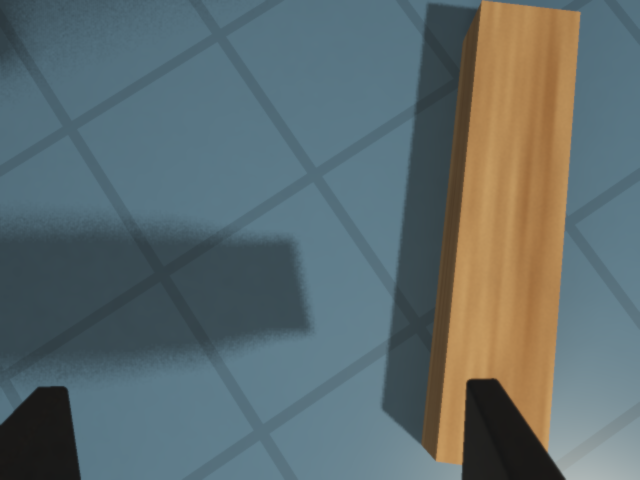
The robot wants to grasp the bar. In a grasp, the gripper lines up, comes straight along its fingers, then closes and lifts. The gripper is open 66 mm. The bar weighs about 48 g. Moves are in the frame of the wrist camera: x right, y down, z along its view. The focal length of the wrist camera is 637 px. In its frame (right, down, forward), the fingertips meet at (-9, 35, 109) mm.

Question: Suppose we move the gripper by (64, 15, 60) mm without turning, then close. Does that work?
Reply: Yes.
